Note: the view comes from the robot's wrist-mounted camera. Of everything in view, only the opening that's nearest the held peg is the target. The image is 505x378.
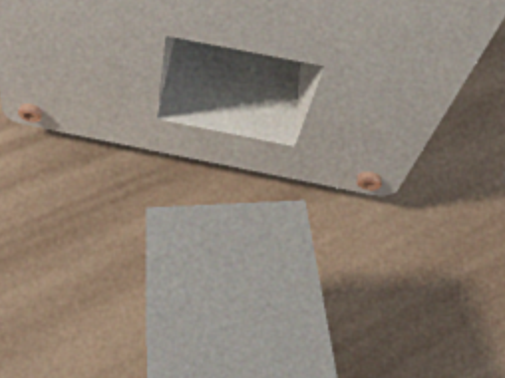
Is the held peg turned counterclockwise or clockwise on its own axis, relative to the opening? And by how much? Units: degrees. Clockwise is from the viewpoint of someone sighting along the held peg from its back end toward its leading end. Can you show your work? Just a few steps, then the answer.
Across its leading end, its midline runs from [148, 246] to [297, 239]
Matched to the opening, that would run from [148, 242] to [296, 242]
So it's rolled about 5° counterclockwise
Answer: 5 degrees counterclockwise

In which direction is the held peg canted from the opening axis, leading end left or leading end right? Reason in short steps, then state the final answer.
Leading end at [223, 242]
10 mm back along its center line: [230, 319]
If it were straight, that would be at [213, 320]
The difference has a component of 16.5 px right
At about 7.81 px/mm, that's 16.5 / 7.81 = 2.1 mm
Its back end leans asin(2.1 / 10) = 12° that way, so its leading end points left
Answer: left

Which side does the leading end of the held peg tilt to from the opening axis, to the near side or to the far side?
far side

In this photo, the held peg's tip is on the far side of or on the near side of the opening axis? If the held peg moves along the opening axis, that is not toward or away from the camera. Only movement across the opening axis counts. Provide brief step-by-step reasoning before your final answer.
Leading end at [223, 242], opening at [234, 94]
Gap along the axis ≈ 22.1 mm
Pushed straight in, it lands at [241, 105]
Its miss has a component of 9.3 px to the far side
Scale that way ≈ 3.47 px/mm
Offset = 9.3 / 3.47 = 2.7 mm
Answer: far side

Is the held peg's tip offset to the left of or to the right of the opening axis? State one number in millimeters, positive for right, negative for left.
1.4

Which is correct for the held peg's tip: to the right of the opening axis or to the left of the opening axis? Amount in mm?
1.4 mm right
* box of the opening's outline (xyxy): [156, 35, 324, 146]
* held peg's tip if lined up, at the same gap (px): [214, 232]
